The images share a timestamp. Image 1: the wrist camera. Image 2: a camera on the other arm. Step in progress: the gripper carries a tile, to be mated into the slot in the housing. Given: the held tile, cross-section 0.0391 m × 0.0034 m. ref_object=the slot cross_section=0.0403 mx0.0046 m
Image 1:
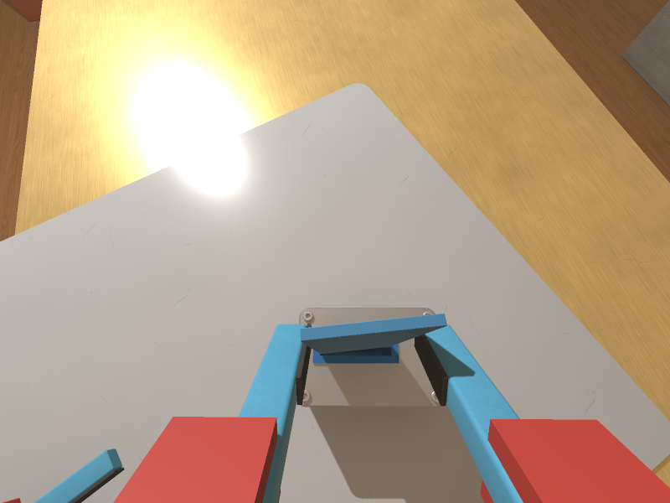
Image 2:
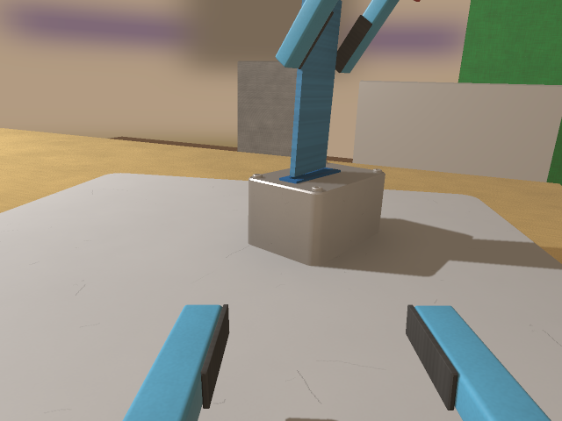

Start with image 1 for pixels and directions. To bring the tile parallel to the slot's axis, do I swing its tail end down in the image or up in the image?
up

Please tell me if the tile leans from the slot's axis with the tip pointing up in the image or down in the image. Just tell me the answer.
up

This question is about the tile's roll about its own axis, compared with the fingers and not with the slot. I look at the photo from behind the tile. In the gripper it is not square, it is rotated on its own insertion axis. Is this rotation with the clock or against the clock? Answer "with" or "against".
against

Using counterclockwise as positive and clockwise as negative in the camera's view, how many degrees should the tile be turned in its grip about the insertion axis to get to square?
-6°

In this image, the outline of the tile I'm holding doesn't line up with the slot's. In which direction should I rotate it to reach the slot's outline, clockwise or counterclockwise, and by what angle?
Clockwise, 6°.

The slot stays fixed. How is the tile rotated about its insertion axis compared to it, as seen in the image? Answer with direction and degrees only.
counterclockwise 6 degrees

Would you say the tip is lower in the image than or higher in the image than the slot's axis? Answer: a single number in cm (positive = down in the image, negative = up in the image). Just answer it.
-0.22

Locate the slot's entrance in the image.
[355, 351]

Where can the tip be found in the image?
[354, 347]

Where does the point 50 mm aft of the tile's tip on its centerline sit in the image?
[361, 340]

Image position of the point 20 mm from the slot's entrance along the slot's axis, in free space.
[357, 348]

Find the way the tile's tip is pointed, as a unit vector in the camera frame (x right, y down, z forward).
[0.01, 0.35, 0.94]

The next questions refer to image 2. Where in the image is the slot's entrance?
[311, 173]

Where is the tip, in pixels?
[308, 171]

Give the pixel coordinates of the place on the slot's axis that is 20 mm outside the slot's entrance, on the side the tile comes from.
[313, 141]

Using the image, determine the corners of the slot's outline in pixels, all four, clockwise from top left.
[288, 178], [326, 168], [332, 169], [294, 179]

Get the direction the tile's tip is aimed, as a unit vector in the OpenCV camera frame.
[-0.06, 0.95, 0.32]

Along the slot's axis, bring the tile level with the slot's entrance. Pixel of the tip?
[308, 173]

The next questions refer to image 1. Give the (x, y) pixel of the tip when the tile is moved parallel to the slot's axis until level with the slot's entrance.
[354, 347]
